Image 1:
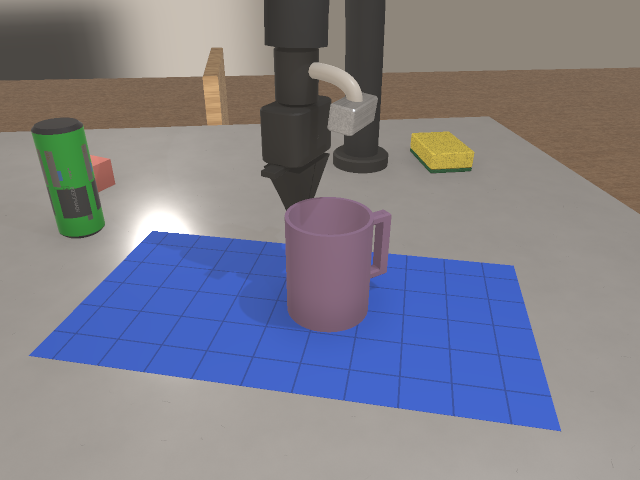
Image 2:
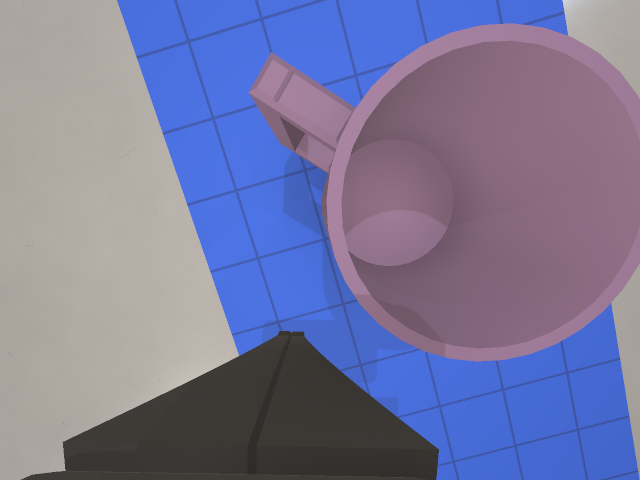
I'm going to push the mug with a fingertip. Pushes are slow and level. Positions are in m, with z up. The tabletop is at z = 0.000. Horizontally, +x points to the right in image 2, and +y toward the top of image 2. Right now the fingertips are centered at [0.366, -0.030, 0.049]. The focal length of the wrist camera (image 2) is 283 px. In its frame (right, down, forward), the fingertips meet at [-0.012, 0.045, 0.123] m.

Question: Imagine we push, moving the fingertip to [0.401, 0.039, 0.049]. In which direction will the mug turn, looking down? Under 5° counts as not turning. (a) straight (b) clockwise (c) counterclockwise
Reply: b
